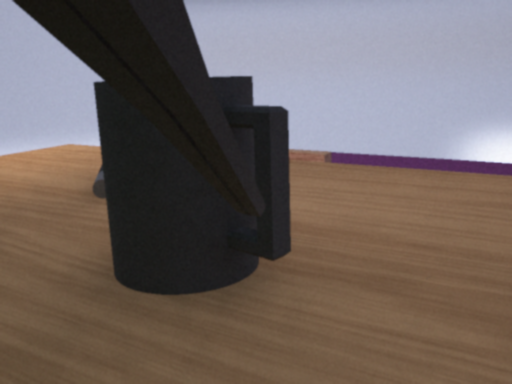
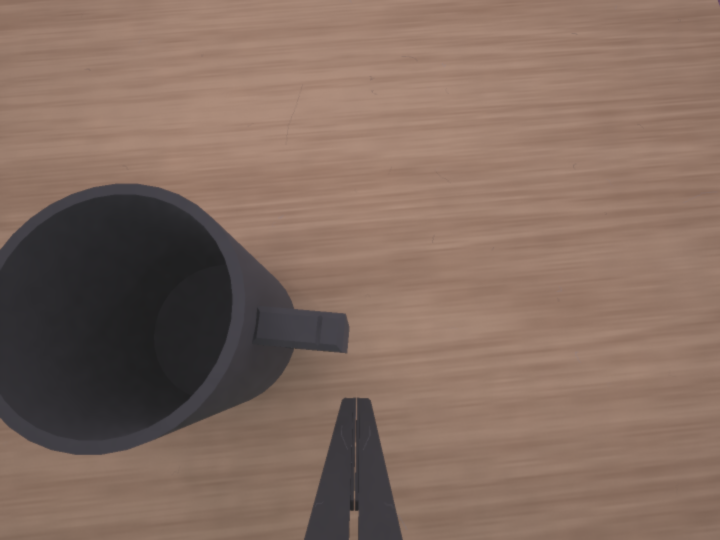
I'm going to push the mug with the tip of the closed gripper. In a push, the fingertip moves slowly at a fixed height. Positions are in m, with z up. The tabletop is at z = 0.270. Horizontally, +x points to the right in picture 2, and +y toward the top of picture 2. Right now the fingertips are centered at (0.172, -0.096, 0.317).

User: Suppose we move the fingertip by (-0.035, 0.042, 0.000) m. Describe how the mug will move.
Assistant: It slides, and turns counterclockwise by about 15° (seen from above).

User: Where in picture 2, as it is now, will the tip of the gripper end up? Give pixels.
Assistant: (271, 295)

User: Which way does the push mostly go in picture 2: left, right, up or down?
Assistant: up
